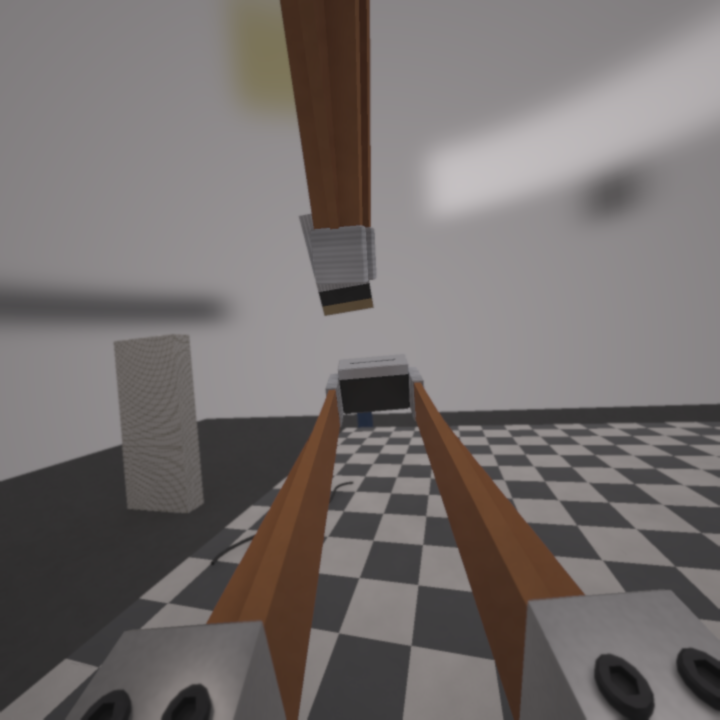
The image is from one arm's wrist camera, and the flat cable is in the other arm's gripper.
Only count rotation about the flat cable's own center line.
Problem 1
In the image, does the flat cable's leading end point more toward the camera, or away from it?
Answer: away

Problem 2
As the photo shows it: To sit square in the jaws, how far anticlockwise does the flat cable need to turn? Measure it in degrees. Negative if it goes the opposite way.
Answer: -18

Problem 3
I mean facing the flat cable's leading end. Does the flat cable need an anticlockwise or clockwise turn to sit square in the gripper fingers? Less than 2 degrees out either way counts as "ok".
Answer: anticlockwise

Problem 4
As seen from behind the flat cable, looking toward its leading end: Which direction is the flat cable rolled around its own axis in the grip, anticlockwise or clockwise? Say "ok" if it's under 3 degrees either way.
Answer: anticlockwise

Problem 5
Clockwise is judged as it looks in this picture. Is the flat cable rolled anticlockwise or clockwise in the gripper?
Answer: anticlockwise
